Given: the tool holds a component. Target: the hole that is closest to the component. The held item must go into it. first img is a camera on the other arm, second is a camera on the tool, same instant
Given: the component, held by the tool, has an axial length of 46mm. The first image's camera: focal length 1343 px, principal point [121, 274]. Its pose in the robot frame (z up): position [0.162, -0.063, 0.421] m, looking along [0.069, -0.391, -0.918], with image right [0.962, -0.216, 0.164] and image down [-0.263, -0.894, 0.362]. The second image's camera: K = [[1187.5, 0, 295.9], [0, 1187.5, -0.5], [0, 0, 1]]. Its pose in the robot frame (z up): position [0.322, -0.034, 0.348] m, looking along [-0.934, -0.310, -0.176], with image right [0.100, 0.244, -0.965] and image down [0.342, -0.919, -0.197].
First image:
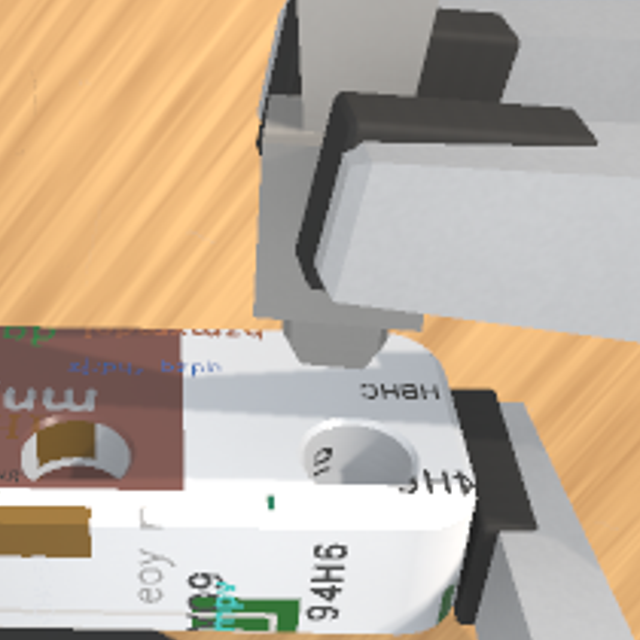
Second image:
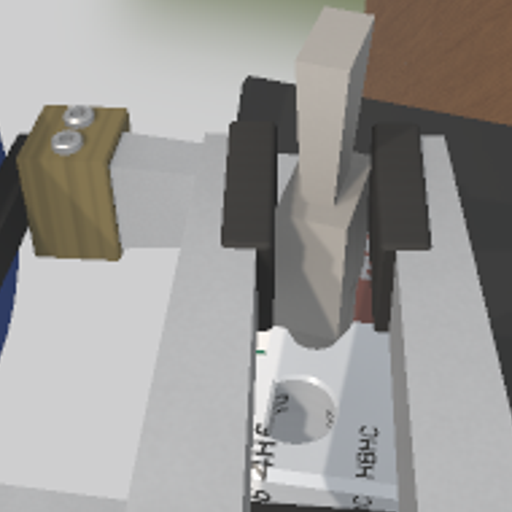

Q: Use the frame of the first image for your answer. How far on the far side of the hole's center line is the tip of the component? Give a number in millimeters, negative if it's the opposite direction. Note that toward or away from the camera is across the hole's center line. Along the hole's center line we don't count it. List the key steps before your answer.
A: The first image: tip at [332, 354], hole at [358, 457]
The second image: tip at [315, 330], hole at [295, 407]
Let g be the gap along the axis, d the offset away from the first image's camera, and s the offset to the right in the first image
s ≈ -3.7 mm
In the first image it looks 9.3 mm out along the axis: 0.74 g + 0.67 d + 0.01 s = 9.3
In the second image it looks 2.2 mm across the axis (right is positive): 0.96 d - 0.3 s = 2.2
Solving: g = 11.6 mm, d = 1.1 mm
=> 1.1

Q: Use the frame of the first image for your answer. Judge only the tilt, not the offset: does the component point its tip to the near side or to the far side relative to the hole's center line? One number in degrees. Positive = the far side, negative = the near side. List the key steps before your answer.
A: If it were straight, the component would be seen about 52° from end-on
It's seen about 53° from end-on
Its tail end leans 53 - 52 = 1° to the far side, so its tip points to the near side
=> -1

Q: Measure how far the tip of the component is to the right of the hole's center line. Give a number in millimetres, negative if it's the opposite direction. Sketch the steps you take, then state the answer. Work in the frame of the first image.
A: Tip at [332, 354], hole at [358, 457]
Gap along the axis ≈ 11.5 mm
Pushed straight in, it lands at [322, 444]
Its miss has a component of 37.4 px left
Scale that way ≈ 10.17 px/mm
Offset = 37.4 / 10.17 = 3.7 mm
=> -3.7

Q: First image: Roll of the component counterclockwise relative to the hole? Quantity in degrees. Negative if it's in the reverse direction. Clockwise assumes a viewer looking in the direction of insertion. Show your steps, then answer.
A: Across its tip, its midline runs from [296, 350] to [369, 357]
Matched to the hole, that would run from [296, 354] to [369, 354]
So it's rolled about 8° clockwise
=> -8
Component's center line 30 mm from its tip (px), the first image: [359, 67]
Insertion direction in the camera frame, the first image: [0.00, 0.82, 0.57]
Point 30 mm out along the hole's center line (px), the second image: [302, 240]
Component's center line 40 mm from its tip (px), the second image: [333, 81]
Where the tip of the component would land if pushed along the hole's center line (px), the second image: [312, 390]

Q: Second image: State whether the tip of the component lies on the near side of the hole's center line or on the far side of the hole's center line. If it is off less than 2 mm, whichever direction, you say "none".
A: Far side

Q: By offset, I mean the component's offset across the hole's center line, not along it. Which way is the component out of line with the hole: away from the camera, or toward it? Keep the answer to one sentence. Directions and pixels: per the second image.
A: It is out of line away from the camera.
